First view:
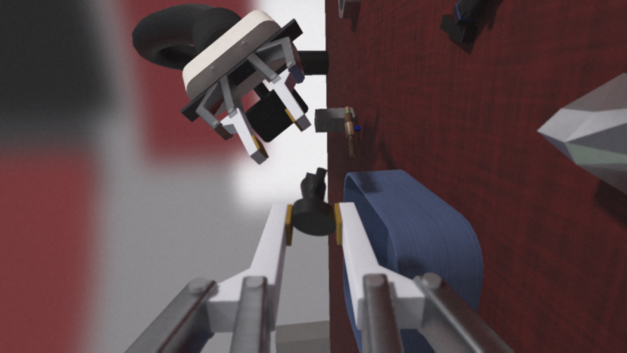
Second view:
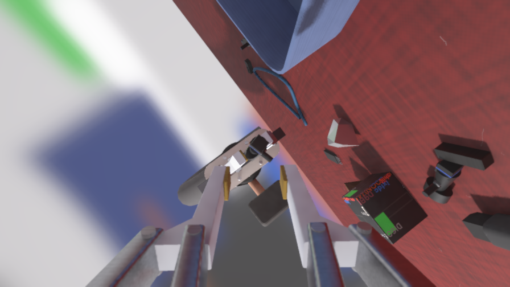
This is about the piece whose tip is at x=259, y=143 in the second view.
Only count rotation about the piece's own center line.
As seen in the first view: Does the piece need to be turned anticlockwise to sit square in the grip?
yes
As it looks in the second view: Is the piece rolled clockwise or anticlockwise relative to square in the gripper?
anticlockwise
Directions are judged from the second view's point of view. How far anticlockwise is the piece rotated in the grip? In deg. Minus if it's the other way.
15
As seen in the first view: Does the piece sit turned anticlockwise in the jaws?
no
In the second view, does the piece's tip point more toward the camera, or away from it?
toward
